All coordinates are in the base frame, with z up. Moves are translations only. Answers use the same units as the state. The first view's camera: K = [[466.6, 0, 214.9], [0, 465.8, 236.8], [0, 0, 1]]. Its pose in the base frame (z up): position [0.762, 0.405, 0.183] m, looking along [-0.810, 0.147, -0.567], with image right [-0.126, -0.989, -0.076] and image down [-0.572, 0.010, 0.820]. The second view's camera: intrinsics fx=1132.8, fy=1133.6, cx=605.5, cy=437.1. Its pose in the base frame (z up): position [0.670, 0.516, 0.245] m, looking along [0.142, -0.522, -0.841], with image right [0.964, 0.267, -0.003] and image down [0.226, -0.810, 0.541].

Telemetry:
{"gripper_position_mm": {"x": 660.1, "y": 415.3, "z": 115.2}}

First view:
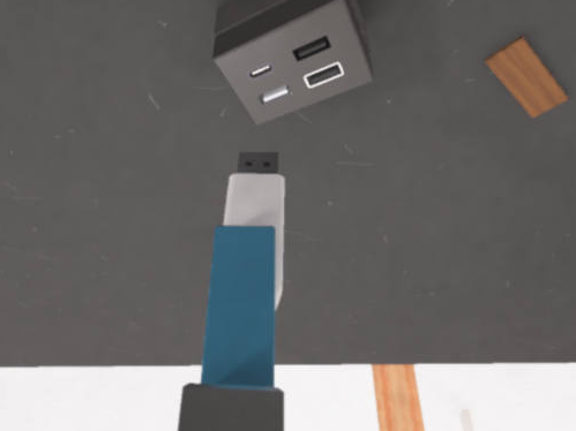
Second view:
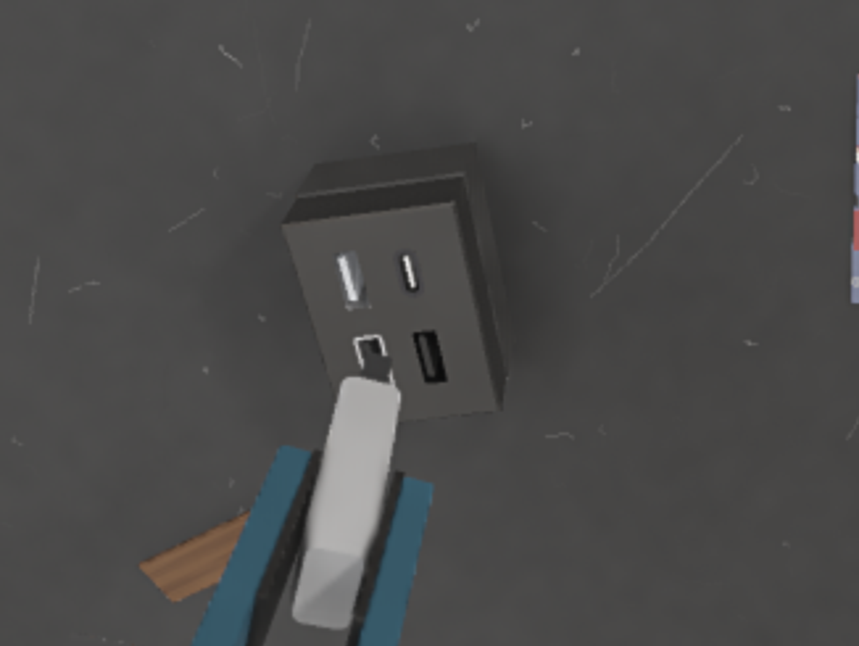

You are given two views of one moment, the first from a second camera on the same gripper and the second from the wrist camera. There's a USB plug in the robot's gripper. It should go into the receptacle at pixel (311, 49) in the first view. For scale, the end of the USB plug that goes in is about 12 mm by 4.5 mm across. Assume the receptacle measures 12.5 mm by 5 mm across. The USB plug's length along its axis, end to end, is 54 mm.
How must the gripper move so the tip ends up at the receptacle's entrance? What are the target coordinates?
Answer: {"x": 667.5, "y": 397.8, "z": 71.6}
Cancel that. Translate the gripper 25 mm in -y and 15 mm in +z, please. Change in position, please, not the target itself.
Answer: {"x": 0.0, "y": -25.0, "z": 15.0}
